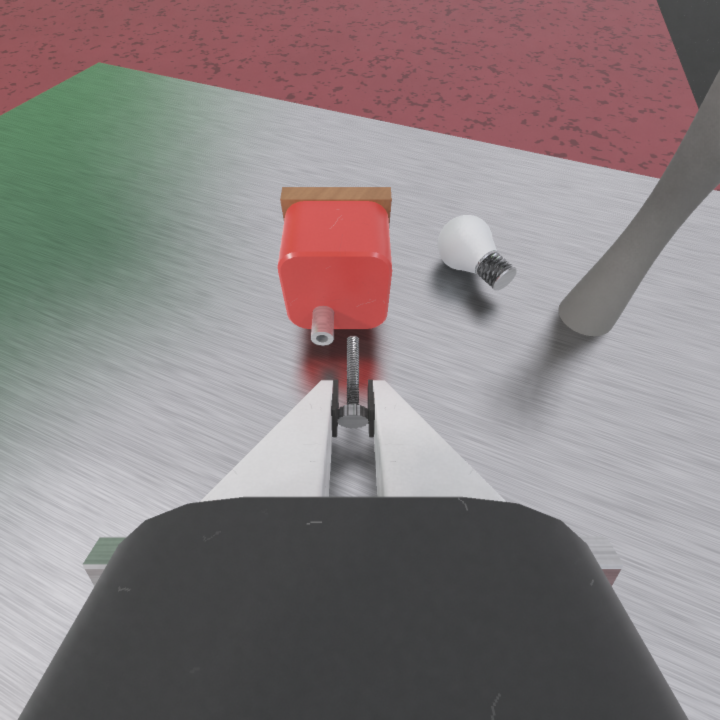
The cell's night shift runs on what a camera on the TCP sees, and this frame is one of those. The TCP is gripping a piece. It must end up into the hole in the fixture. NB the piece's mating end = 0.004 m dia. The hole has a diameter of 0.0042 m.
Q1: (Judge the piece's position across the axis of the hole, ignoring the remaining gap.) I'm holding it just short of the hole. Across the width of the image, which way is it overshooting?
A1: To the right.
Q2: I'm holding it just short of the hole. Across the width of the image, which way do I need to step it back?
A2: To the left.
